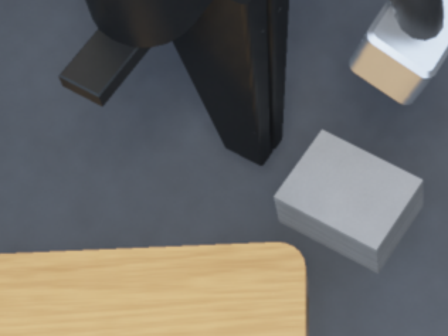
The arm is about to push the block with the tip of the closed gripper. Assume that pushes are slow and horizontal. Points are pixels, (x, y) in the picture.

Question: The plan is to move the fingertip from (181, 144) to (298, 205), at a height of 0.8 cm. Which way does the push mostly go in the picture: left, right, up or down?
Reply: right

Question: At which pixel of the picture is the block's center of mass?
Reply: (350, 201)

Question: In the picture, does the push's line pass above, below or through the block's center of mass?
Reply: Below it

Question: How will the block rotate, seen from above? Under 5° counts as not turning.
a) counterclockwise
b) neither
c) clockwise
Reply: a
